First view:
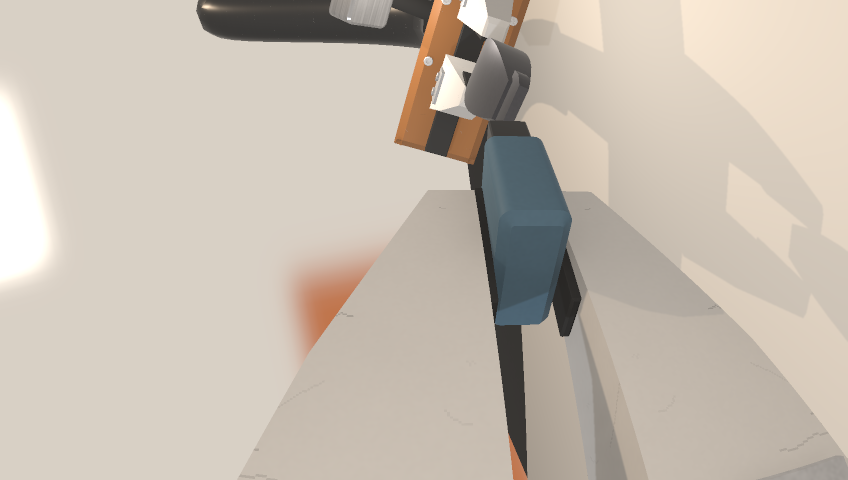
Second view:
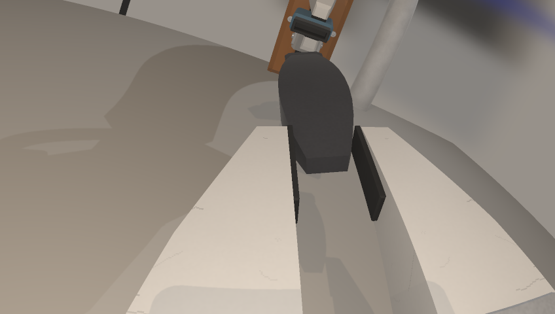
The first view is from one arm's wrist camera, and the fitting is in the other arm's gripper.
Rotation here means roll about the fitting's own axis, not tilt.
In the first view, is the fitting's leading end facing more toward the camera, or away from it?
toward

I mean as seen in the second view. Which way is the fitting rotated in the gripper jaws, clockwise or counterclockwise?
counterclockwise

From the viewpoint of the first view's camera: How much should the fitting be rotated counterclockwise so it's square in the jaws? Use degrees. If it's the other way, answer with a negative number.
5
